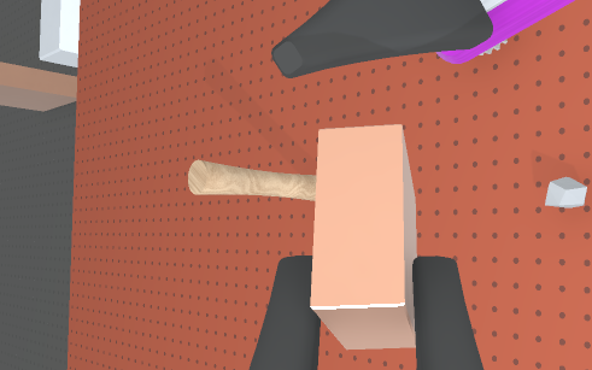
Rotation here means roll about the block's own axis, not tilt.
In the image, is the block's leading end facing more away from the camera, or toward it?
away

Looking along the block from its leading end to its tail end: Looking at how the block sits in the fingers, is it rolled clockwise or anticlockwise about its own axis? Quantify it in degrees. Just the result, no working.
clockwise, 8.4 deg
